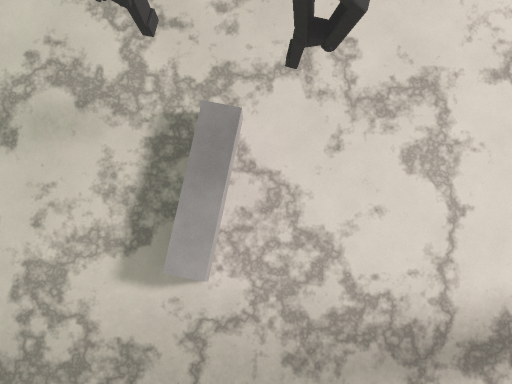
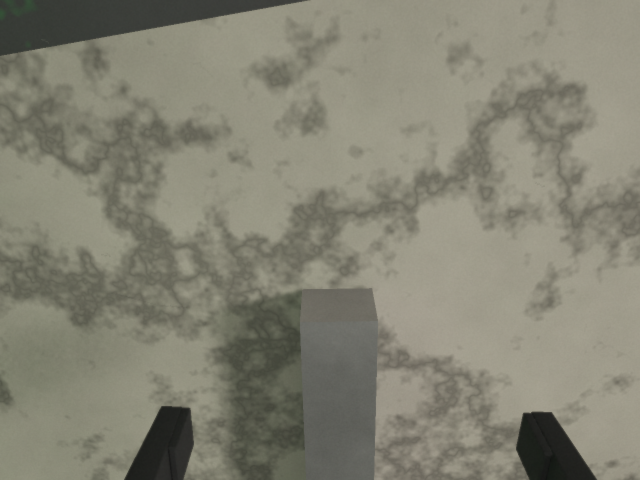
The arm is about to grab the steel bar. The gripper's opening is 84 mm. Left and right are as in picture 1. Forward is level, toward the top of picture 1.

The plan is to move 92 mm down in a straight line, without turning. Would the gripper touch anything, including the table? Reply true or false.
false
